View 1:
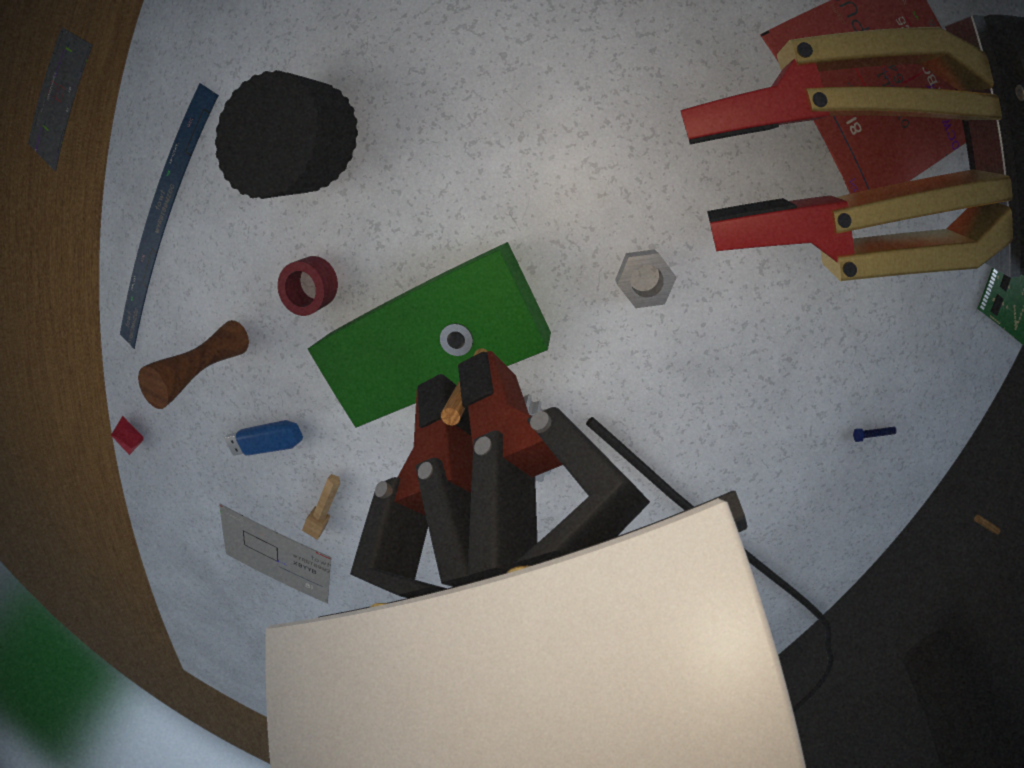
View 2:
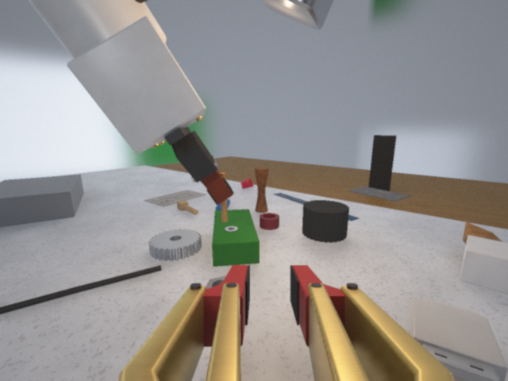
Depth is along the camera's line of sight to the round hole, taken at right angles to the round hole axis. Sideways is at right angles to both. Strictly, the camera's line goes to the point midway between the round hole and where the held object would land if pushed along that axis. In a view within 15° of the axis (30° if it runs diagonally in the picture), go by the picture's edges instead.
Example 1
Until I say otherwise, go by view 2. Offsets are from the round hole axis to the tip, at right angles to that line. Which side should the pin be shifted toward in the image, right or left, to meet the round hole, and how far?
Right, 5.9 mm
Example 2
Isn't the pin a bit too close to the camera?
Yes
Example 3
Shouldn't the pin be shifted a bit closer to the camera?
No
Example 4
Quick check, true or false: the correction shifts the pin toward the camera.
False
